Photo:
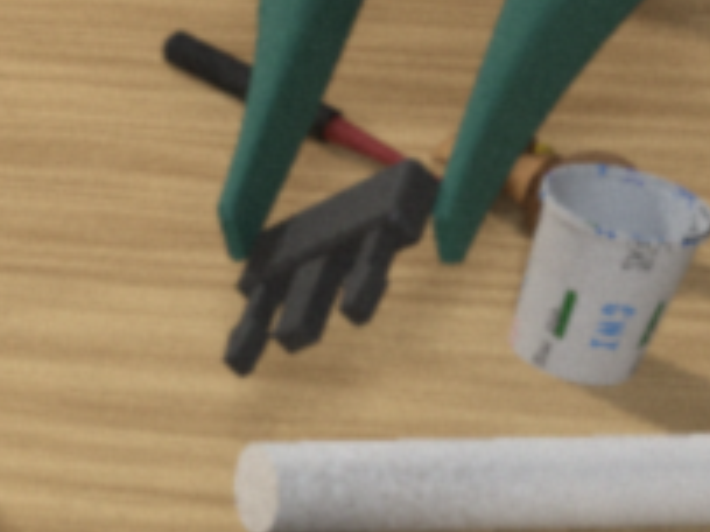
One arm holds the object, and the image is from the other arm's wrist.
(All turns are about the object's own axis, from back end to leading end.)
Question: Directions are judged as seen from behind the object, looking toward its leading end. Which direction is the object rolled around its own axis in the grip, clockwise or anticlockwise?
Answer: clockwise
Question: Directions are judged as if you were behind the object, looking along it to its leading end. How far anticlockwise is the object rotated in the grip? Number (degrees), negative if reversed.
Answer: -30
